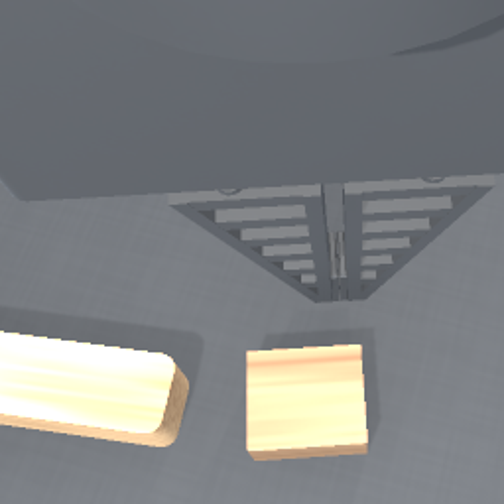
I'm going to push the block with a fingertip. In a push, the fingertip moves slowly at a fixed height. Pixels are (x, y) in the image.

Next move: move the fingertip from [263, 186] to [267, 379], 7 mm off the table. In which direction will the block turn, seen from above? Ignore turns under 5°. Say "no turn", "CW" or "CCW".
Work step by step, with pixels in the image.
In the image, it goes mostly down.
The center of mass is at [307, 402].
The push's line passes left of the center of mass.
Pushing down, left of the center of mass, turns it counterclockwise.
Answer: CCW
